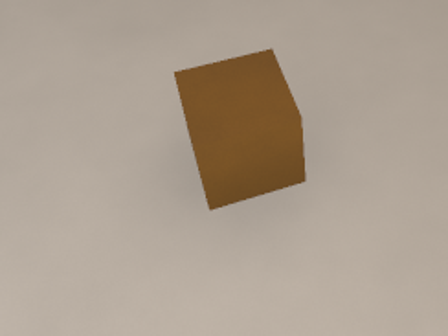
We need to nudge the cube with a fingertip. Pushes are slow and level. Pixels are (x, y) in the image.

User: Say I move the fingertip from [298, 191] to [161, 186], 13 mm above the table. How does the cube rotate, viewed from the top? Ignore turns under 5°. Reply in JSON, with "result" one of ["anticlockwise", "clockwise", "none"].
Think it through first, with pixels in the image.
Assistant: In the image, it goes mostly left.
The center of mass is at [241, 128]. Projected to the push's height, it's at [242, 136].
The push's line passes below the center of mass.
Pushing left, below the center of mass, turns it clockwise.
Answer: {"result": "clockwise"}
